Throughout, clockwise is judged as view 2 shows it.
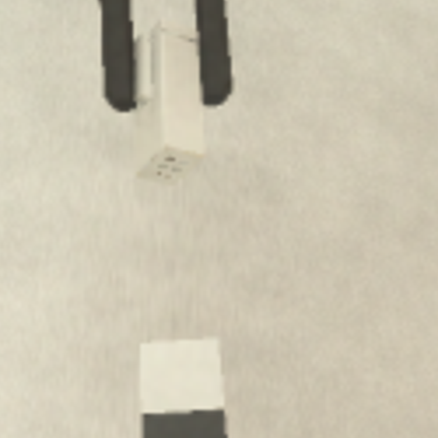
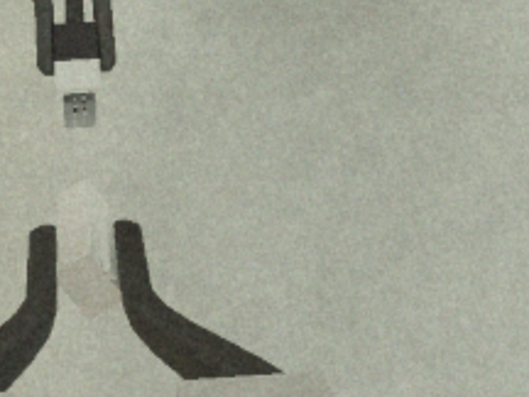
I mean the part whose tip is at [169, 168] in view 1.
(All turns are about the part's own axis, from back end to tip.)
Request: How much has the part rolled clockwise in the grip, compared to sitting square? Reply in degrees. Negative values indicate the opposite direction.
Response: -31
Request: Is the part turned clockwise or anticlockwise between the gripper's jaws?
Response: anticlockwise
